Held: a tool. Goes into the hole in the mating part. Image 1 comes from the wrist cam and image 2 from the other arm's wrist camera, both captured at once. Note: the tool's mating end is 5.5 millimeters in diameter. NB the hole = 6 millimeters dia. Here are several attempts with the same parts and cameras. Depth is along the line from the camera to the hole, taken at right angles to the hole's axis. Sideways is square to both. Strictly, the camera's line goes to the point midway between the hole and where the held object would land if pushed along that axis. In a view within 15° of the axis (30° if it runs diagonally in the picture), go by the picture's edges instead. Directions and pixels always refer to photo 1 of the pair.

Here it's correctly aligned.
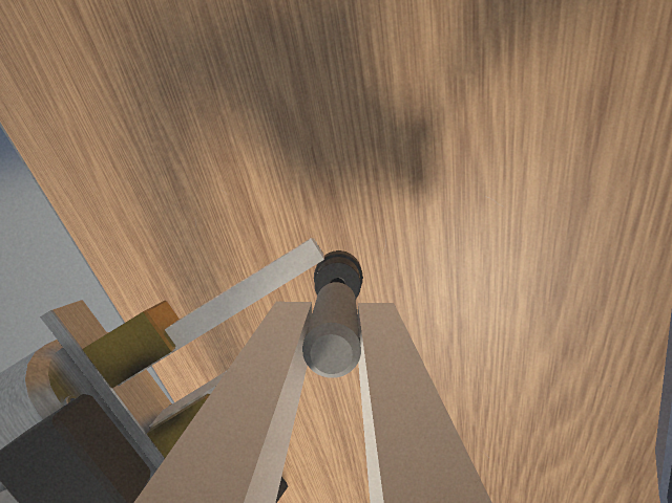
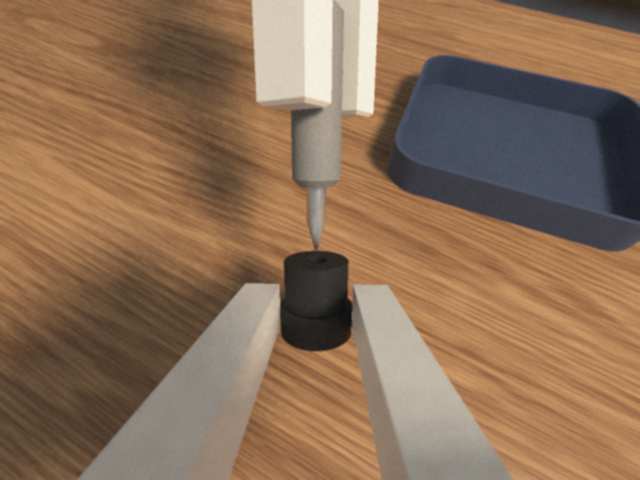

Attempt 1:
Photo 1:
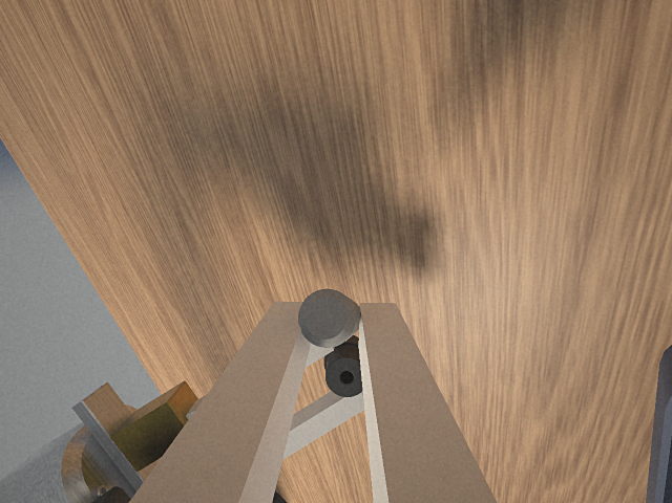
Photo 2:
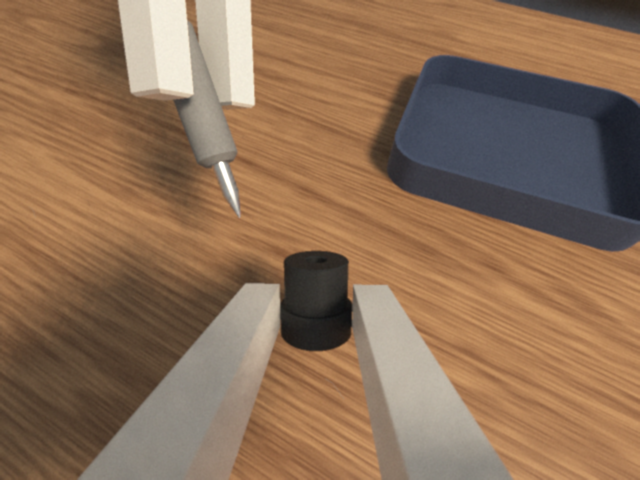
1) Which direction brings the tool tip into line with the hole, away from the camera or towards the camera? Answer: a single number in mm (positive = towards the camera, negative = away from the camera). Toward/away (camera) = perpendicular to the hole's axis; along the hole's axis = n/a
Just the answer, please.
-30.8
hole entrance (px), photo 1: [346, 377]
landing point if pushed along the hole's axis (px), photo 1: [347, 310]

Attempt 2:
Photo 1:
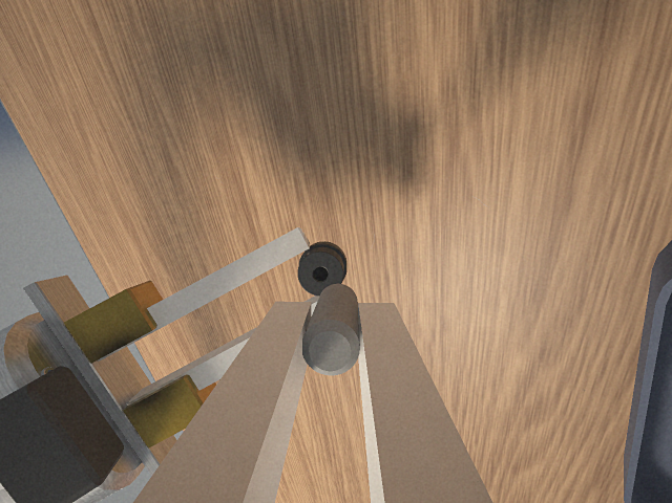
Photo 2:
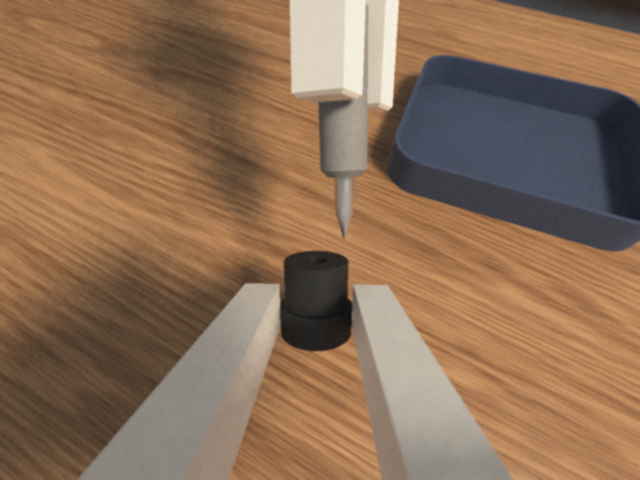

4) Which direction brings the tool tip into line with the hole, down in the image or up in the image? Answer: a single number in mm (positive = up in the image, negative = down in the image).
5.1
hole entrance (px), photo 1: [320, 274]
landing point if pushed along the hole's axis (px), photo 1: [340, 286]

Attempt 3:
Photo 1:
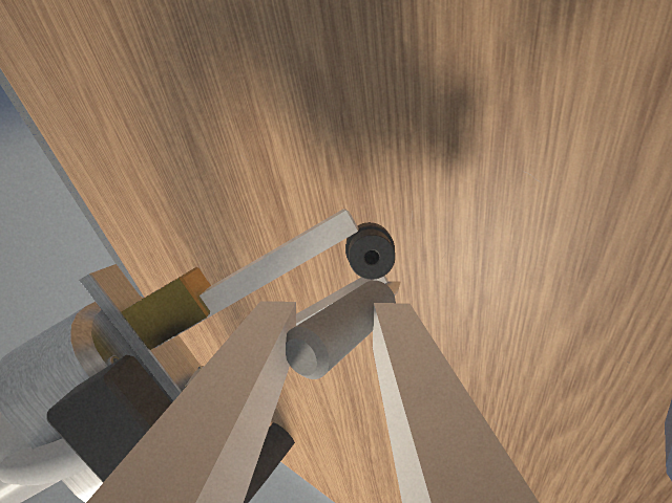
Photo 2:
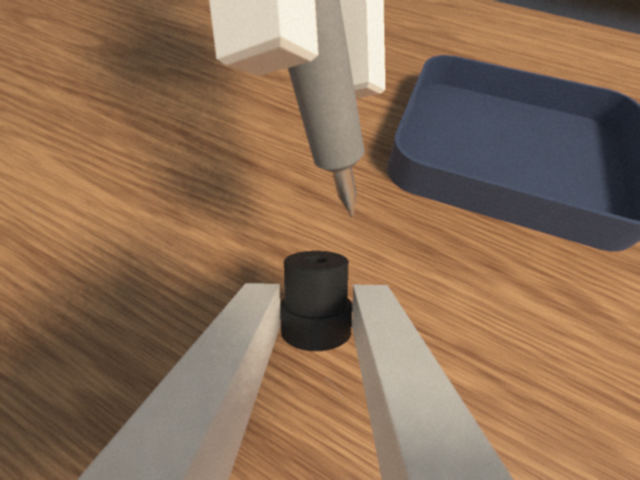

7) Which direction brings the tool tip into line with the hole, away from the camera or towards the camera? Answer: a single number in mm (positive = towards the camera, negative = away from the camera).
9.6
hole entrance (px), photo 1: [372, 257]
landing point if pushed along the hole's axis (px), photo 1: [395, 273]

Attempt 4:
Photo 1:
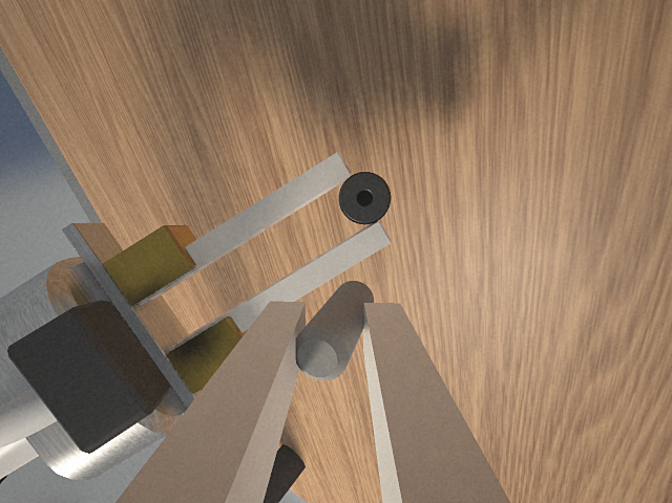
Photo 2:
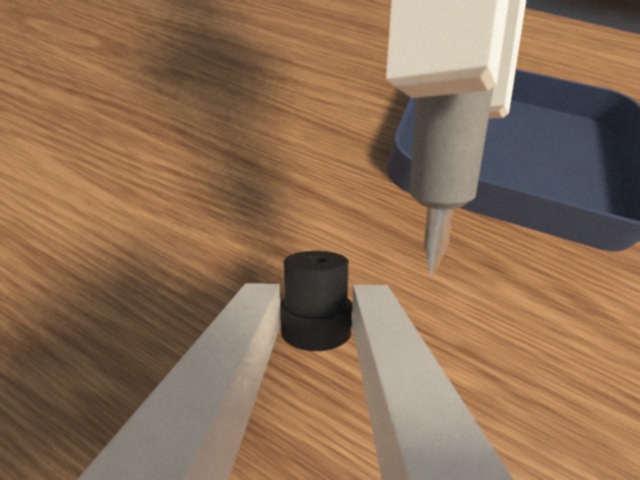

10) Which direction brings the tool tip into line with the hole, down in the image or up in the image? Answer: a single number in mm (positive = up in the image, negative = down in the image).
33.1
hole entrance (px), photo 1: [364, 197]
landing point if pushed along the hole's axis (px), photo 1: [364, 282]
